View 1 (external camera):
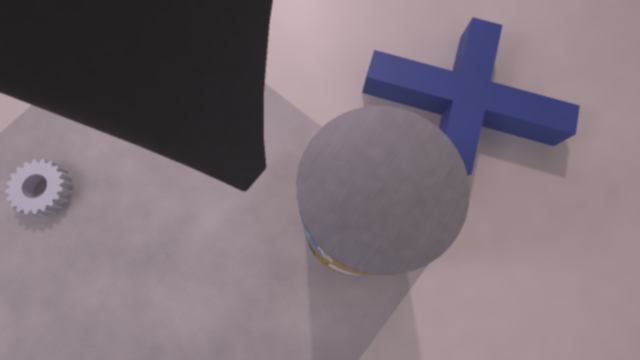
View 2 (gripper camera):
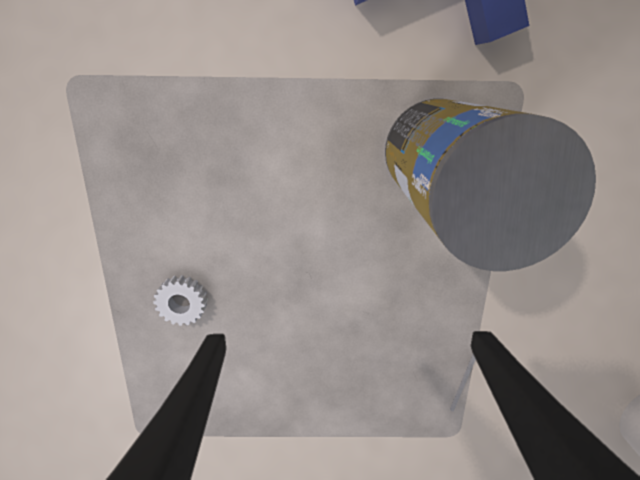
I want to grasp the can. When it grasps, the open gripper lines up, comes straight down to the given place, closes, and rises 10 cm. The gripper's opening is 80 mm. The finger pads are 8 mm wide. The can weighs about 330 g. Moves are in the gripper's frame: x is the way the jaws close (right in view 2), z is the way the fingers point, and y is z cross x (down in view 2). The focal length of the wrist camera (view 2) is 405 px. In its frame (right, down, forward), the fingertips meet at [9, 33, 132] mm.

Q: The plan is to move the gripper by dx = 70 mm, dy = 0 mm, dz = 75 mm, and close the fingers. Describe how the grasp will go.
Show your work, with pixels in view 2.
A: Open fingertips: [398, 248] and [558, 247]
Their height above the table: 96 mm
Way in: clear.
The fingers overlap it by 26 mm from their tips.
They meet a corner or a slope.
That's too steep for friction to hold.
Answer: It slips out as the fingers close.

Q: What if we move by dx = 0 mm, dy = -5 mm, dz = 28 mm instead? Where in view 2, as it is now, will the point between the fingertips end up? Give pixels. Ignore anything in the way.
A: [343, 287]

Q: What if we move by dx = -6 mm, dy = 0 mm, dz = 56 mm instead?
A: [327, 266]

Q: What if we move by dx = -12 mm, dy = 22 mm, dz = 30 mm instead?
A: [314, 342]

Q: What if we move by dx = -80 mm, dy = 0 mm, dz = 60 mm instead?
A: [164, 264]
